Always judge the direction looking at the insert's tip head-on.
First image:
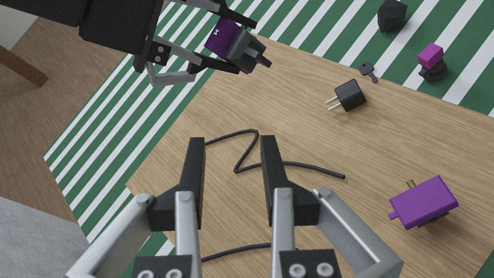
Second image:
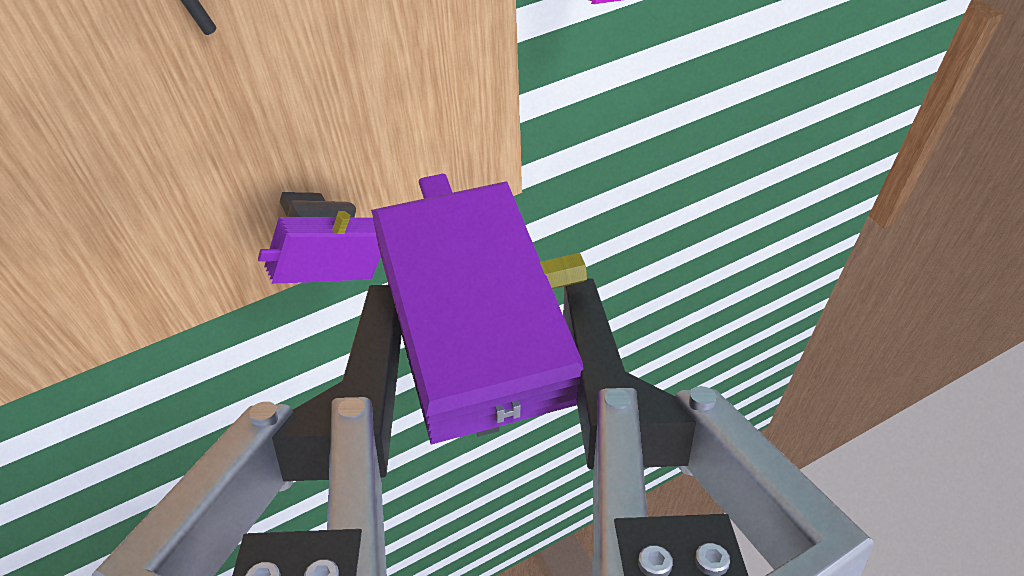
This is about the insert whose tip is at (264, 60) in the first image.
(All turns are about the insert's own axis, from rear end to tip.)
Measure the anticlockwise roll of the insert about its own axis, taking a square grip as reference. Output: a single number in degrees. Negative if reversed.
-14
